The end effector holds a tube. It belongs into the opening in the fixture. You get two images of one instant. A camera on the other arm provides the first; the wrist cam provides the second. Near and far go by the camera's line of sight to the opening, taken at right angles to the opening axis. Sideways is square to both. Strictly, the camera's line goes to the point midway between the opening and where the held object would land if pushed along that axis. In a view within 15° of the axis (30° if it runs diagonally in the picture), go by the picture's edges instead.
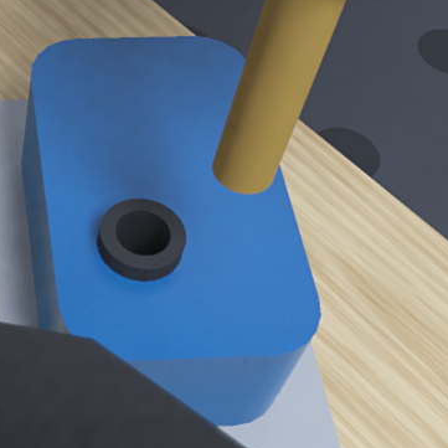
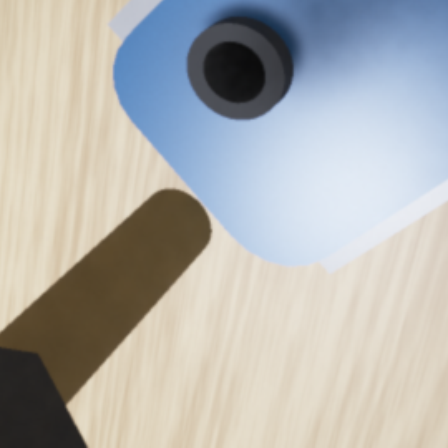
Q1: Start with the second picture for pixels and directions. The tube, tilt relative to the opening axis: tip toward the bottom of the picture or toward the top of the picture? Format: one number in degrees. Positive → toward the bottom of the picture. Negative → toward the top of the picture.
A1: 1
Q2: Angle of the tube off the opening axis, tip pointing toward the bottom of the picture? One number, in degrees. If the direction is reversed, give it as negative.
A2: 1
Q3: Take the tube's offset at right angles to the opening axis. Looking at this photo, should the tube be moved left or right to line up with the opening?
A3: It should be moved left.
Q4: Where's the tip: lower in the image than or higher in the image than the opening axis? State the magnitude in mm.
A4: 12.9 mm lower
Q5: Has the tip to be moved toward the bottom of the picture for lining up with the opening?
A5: No
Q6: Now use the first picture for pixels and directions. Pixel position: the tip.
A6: [242, 170]
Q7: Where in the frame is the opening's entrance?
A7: [143, 232]
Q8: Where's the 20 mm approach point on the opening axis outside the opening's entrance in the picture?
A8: [161, 170]
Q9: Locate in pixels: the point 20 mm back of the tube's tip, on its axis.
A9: [272, 88]
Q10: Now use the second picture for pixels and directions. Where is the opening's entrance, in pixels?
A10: [233, 72]
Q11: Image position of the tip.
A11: [177, 222]
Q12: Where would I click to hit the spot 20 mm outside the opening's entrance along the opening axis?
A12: [183, 112]
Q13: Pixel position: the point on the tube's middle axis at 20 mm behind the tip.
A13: [113, 286]
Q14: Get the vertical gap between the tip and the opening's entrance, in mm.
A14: 29.0
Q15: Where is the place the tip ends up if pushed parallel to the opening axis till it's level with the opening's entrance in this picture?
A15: [250, 148]
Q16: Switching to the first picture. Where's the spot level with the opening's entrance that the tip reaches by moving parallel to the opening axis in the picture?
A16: [206, 262]
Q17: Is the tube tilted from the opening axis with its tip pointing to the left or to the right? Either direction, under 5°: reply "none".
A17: none
